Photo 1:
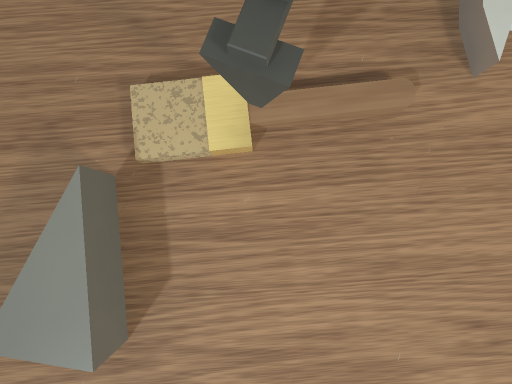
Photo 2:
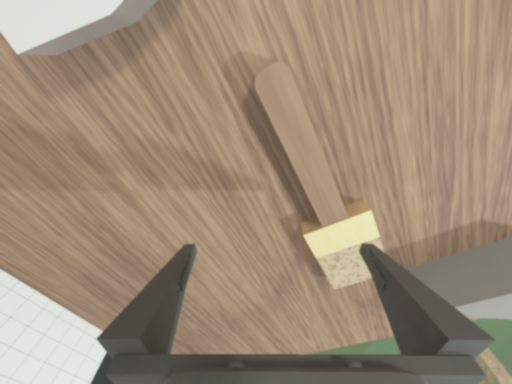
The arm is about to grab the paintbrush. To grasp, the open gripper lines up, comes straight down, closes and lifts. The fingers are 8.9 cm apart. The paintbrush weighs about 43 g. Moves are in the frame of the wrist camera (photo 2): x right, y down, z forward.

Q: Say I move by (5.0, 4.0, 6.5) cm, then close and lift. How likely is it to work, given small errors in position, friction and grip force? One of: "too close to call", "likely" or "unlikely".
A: unlikely

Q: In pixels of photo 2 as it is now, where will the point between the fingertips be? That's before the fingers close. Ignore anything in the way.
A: (329, 274)
